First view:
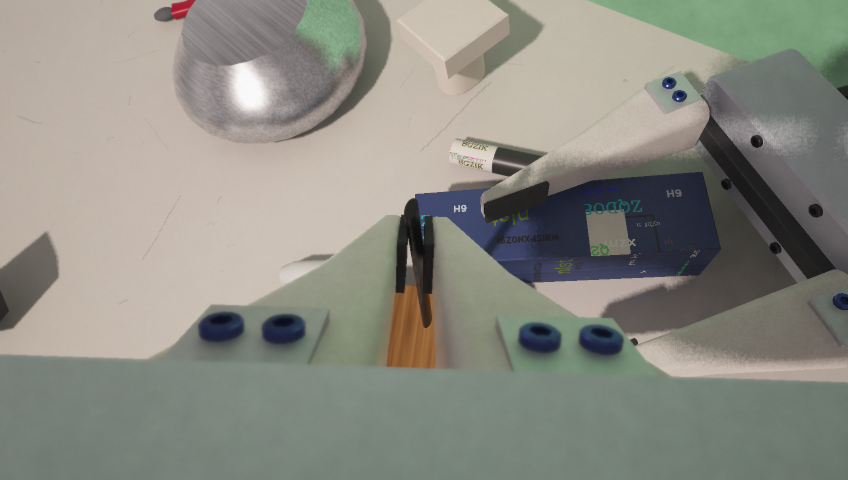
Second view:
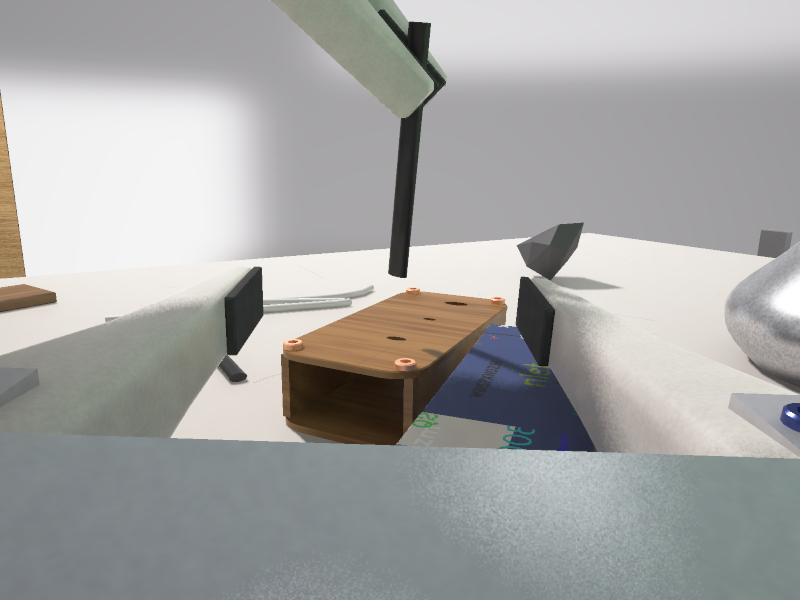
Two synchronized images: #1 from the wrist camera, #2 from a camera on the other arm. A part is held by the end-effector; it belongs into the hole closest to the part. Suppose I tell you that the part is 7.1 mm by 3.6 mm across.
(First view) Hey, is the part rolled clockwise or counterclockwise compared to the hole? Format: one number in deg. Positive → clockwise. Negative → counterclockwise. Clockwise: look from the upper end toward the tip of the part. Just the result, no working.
4
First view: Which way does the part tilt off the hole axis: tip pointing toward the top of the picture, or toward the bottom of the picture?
down
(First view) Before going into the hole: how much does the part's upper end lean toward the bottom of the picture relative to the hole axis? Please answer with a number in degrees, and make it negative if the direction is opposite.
-7
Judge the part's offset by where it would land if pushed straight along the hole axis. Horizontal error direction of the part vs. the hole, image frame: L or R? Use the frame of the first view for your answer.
L
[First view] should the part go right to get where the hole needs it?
yes
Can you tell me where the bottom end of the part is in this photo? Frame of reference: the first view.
[427, 319]
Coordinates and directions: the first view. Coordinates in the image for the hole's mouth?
[439, 332]
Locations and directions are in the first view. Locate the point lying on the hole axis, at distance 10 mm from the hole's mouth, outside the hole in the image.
[435, 326]
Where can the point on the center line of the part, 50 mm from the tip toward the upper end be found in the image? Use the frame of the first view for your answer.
[418, 258]
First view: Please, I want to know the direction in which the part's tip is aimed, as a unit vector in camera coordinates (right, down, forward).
[0.06, 0.52, 0.85]
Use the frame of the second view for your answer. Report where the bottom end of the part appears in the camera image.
[397, 275]
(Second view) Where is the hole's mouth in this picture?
[396, 338]
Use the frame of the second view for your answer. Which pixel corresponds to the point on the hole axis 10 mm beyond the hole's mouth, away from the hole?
[396, 310]
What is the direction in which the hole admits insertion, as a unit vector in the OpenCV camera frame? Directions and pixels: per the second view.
[-0.01, 0.97, 0.23]
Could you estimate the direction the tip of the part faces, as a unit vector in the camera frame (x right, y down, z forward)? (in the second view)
[-0.09, 0.92, 0.38]
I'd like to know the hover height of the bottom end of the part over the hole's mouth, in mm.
22 mm
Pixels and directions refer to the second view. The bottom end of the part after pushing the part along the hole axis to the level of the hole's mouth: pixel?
[396, 337]
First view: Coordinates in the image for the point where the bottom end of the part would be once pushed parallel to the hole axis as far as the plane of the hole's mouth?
[436, 333]
